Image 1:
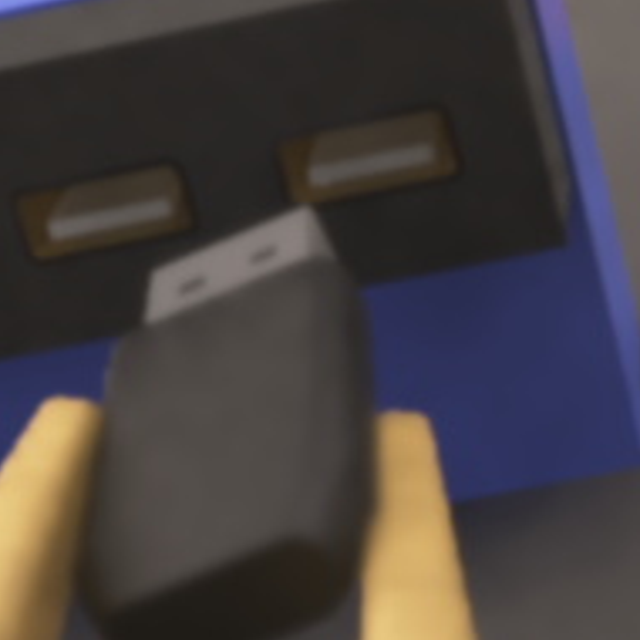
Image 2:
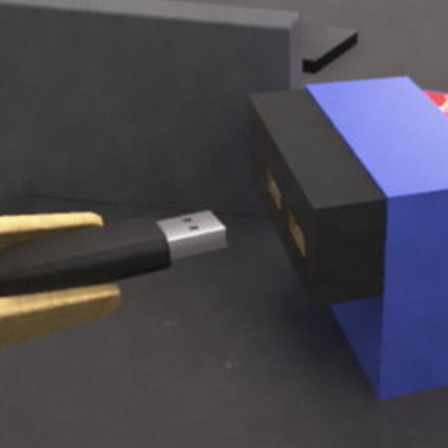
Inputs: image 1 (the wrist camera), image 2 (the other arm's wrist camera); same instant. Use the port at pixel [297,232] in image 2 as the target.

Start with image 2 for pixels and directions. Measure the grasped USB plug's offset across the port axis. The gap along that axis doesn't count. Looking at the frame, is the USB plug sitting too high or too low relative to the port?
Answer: Too high
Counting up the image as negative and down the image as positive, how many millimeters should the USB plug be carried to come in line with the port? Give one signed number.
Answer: +3.4 mm
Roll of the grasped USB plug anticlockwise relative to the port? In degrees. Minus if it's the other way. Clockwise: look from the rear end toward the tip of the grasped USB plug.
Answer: +9.8
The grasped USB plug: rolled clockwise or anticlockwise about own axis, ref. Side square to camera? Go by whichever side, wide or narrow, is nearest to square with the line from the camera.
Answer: clockwise
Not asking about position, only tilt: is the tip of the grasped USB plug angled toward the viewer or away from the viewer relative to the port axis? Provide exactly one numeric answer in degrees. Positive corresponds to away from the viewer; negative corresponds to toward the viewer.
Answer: +4.8
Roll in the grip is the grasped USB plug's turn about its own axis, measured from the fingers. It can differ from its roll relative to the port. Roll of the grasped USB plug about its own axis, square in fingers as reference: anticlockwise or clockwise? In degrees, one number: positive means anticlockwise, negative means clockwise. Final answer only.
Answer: +26.4
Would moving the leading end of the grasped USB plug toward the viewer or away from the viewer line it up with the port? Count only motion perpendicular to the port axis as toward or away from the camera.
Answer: toward
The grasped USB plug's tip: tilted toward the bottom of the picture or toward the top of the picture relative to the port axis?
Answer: up
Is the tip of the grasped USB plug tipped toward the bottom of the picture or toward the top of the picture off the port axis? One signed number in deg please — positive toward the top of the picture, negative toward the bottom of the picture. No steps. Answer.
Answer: +4.4
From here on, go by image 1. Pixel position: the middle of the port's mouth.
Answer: (366, 157)
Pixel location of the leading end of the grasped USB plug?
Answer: (244, 264)
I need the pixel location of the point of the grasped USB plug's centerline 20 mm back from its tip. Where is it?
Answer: (236, 394)
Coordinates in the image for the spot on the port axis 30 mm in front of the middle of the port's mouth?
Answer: (325, 328)
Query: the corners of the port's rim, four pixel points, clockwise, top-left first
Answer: (276, 143), (440, 108), (457, 172), (294, 206)
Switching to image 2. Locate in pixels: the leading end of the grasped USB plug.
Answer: (218, 228)
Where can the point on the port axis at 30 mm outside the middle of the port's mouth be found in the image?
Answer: (148, 255)
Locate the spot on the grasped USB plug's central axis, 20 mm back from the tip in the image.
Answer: (120, 249)
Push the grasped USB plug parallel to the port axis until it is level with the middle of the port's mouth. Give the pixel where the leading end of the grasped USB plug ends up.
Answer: (288, 218)
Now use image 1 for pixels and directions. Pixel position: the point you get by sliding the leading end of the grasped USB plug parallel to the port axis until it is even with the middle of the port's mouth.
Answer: (271, 186)
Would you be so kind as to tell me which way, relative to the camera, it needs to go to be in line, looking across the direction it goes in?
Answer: Toward the camera
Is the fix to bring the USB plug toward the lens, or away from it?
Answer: Toward the lens, 4.4 mm.
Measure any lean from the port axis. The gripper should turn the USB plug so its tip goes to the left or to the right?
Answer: So the tip goes to the right.
